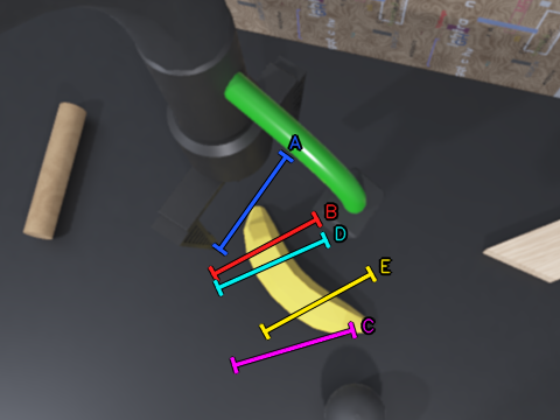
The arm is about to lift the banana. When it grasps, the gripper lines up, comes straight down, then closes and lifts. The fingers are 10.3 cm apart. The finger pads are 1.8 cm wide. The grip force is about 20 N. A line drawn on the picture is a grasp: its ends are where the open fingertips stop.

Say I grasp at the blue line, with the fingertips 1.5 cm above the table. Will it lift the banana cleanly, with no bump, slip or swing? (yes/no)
no
